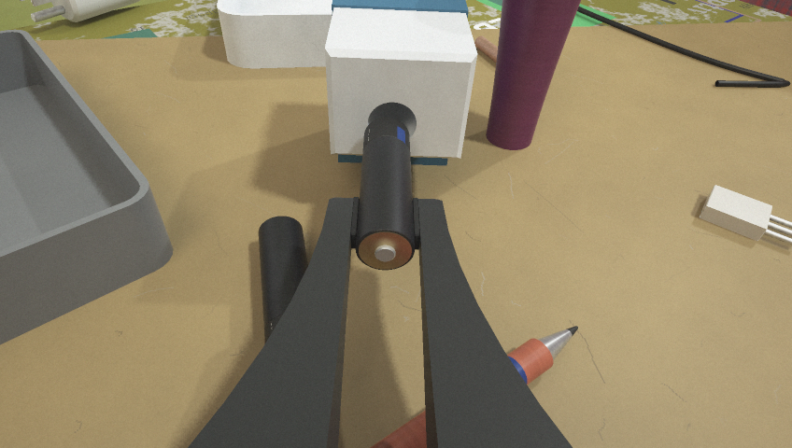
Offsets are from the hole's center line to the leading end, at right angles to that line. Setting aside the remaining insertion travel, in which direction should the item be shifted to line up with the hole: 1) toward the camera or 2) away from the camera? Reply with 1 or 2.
1
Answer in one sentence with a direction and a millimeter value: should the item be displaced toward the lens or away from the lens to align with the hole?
It should be displaced 3.4 mm toward the lens.
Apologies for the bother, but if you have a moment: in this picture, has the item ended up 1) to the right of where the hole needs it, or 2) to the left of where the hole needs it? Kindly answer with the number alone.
2
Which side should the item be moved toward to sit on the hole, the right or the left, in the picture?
right
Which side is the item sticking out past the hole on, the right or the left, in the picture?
left
